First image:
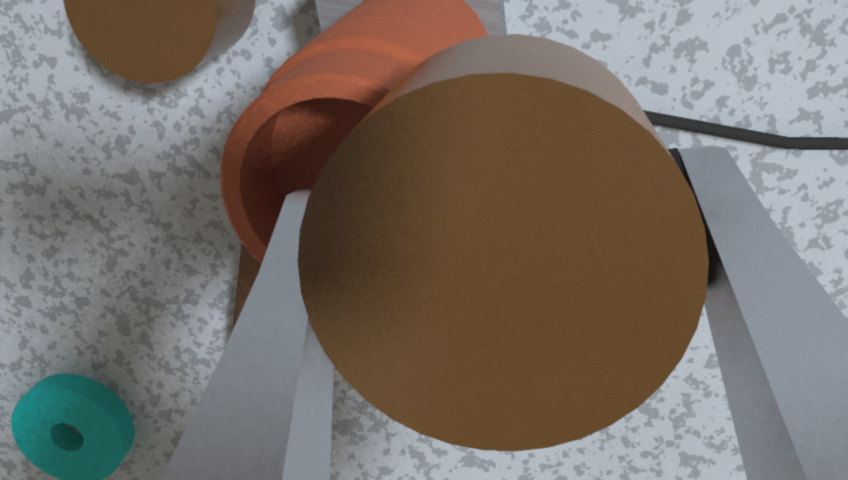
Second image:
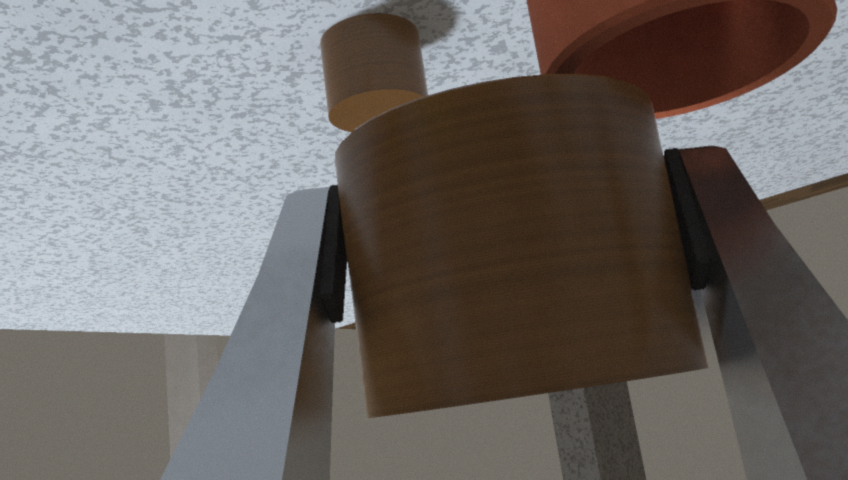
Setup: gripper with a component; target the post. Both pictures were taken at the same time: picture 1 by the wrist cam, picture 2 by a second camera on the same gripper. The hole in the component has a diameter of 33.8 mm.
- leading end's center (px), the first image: (506, 185)
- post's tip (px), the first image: (335, 194)
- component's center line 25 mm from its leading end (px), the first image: (498, 259)
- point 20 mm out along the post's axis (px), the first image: (297, 258)
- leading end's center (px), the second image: (491, 138)
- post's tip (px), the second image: (684, 64)
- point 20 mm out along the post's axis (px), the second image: (725, 230)
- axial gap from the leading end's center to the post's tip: 4.5 mm
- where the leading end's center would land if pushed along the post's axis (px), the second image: (485, 103)
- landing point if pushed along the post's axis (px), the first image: (507, 173)
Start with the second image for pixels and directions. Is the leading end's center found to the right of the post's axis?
no
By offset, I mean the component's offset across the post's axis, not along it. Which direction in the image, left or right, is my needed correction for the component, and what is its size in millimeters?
Right, 23.1 mm
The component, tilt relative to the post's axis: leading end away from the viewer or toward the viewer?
toward
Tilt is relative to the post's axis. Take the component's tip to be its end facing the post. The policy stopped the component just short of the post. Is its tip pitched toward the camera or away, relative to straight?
Its tip is pitched toward the camera.
